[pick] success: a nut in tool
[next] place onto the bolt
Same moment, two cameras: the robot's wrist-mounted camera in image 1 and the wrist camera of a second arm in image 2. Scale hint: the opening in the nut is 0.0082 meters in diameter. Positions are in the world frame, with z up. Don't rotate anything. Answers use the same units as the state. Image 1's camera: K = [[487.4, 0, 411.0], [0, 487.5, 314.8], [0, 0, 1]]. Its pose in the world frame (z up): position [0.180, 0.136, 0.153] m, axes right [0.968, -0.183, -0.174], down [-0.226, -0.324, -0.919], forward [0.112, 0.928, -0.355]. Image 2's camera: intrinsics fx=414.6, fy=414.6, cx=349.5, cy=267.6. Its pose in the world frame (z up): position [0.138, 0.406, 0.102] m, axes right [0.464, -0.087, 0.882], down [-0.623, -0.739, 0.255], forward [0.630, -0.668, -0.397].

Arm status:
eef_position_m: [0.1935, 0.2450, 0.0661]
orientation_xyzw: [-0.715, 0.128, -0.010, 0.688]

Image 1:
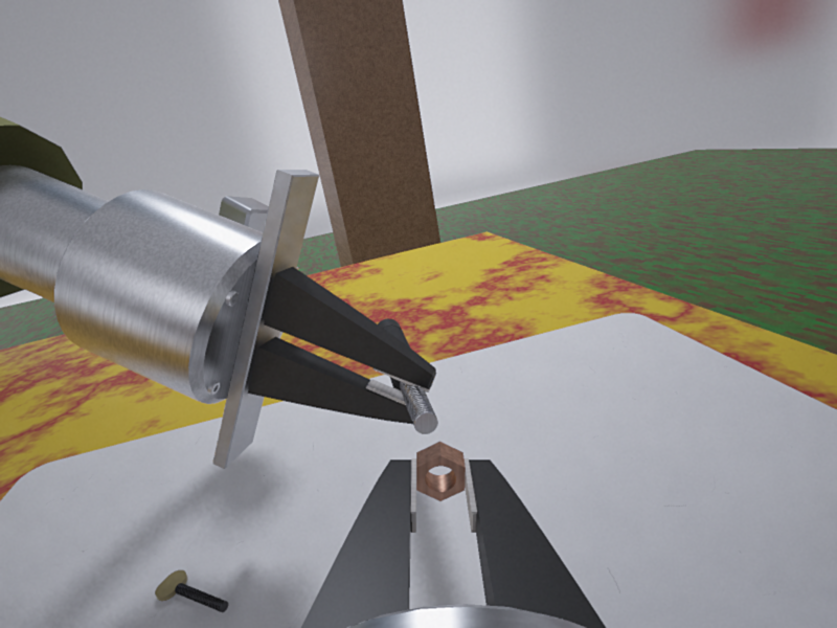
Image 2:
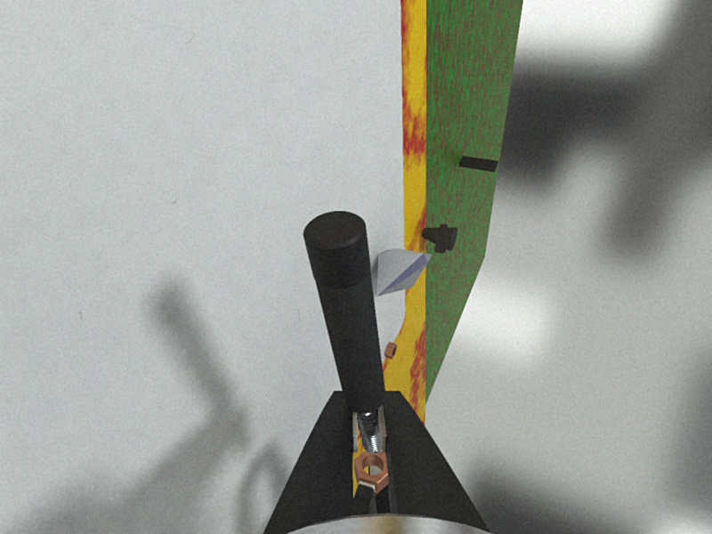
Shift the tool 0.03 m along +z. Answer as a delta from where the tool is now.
[0.0000, 0.0000, 0.0300]
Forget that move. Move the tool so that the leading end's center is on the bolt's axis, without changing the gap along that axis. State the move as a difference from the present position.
[0.0003, 0.0001, 0.0020]
